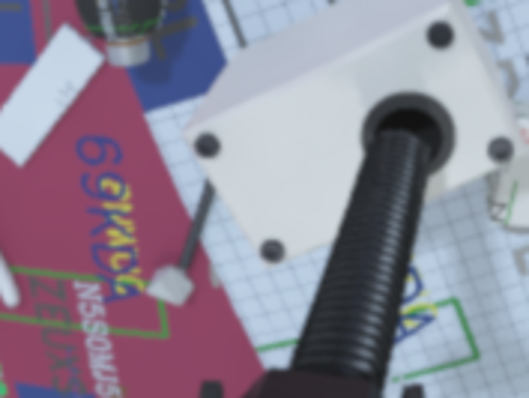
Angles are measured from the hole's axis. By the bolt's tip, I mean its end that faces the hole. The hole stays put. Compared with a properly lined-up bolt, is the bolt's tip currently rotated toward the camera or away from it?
The tip is rotated 6° toward the camera.
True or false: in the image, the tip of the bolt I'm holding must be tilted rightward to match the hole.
False
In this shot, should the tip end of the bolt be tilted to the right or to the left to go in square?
It should be tilted to the left.
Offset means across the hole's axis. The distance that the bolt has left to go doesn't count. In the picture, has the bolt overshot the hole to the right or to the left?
It has overshot to the left.
